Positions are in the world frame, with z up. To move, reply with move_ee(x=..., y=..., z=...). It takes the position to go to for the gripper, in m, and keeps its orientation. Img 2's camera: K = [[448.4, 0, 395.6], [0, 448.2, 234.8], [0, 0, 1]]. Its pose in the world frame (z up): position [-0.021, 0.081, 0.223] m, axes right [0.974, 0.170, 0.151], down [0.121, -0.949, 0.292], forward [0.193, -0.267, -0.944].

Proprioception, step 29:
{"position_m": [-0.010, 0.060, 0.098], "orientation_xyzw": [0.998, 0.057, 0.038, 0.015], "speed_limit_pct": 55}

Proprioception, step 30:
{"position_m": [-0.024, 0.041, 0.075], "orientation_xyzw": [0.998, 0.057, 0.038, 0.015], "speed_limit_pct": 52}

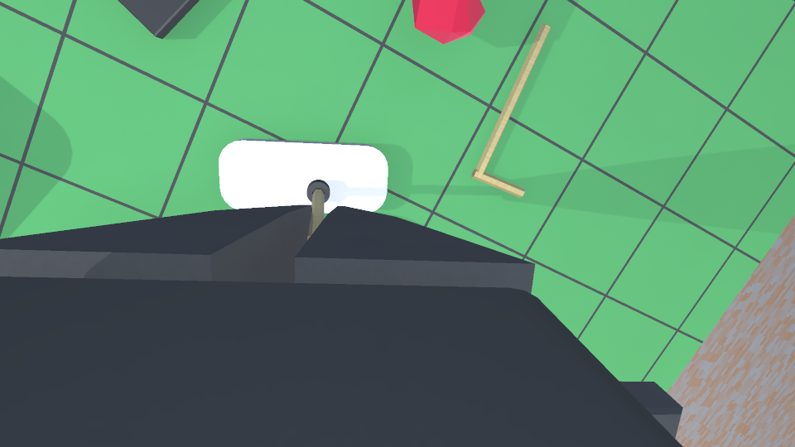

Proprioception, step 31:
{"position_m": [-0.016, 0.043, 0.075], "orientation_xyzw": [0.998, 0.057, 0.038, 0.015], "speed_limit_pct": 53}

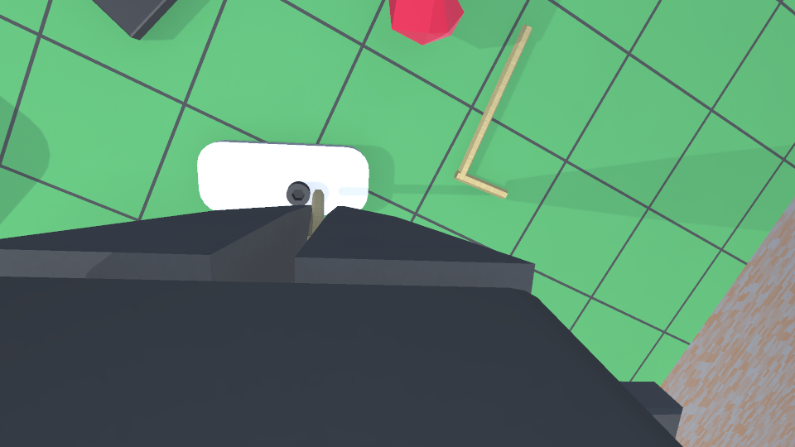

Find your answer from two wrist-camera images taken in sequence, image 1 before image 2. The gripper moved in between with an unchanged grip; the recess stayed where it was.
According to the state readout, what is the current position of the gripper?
[-0.016, 0.043, 0.075]
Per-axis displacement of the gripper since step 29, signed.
[-0.006, -0.017, -0.023]
